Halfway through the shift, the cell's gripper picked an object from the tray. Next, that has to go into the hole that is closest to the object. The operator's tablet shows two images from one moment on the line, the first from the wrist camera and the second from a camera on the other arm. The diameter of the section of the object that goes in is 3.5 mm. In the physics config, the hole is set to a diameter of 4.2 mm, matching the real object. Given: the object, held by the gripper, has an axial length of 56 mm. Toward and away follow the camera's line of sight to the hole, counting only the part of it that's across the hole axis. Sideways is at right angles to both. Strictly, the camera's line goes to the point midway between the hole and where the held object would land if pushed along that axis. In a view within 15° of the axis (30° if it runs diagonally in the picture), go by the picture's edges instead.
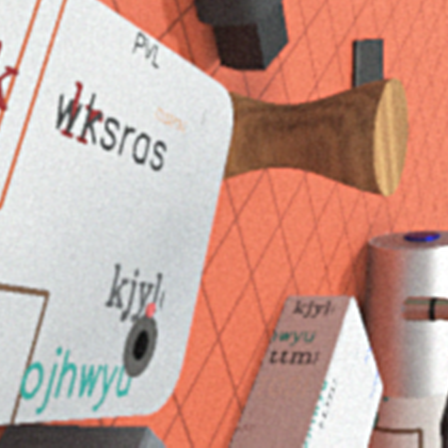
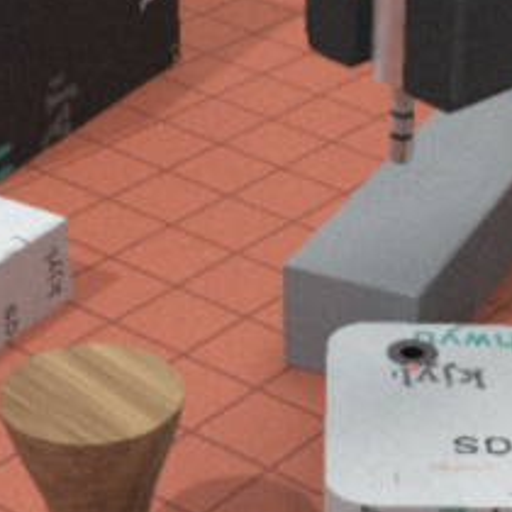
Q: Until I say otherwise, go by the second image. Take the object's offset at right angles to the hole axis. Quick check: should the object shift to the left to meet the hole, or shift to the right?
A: It should shift to the right.

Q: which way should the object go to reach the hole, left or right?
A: right

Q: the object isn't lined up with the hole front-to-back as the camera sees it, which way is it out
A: forward, toward the camera

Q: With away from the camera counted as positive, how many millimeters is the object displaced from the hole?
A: -6 mm

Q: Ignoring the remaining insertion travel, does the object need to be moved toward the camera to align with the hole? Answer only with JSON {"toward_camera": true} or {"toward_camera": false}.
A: {"toward_camera": false}
